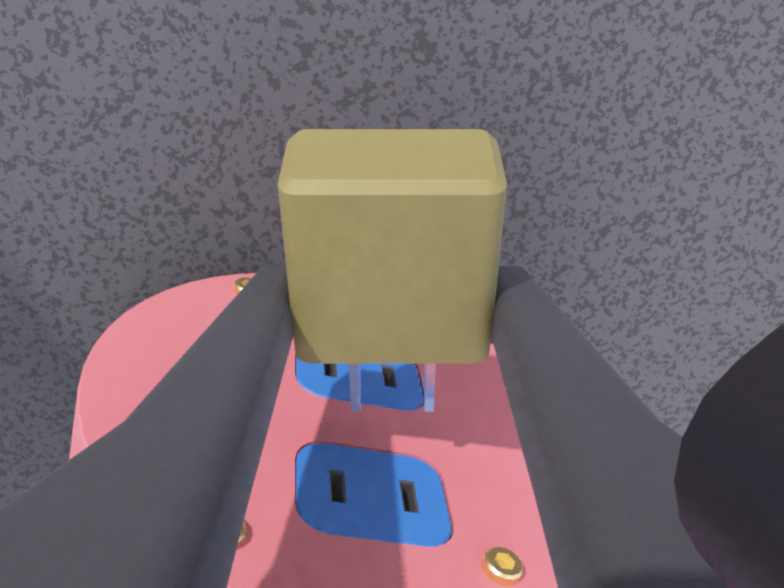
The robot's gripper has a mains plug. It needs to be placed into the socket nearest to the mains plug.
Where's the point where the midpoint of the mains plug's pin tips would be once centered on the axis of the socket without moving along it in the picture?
(393, 438)

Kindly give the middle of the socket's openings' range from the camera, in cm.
14.0 cm

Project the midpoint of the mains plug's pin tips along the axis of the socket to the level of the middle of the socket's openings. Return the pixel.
(374, 450)

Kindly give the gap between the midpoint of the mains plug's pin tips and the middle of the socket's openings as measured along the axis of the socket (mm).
12 mm

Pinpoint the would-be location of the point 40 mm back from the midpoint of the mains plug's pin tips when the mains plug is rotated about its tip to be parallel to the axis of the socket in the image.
(465, 195)

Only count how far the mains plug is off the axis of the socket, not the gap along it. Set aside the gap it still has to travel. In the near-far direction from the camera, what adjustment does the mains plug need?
Move it nearer the camera.

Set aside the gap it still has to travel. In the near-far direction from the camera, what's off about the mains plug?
It's too far from the camera.

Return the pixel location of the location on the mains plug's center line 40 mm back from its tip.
(392, 205)

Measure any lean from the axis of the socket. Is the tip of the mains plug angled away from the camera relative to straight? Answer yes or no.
yes

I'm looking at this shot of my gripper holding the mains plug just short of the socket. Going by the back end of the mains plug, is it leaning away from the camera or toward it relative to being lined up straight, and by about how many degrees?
Toward the camera, 13°

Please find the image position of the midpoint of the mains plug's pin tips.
(392, 399)

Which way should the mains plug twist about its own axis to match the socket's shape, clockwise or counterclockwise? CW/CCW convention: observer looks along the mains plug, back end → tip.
counterclockwise

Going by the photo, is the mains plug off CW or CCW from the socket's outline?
It's off 5° CW.

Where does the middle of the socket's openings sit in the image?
(373, 491)

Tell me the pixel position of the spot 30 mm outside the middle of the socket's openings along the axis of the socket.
(426, 349)

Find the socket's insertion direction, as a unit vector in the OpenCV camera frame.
[-0.28, 0.84, 0.46]

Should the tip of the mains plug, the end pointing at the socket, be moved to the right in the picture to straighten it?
No

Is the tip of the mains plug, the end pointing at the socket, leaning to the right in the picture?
Yes
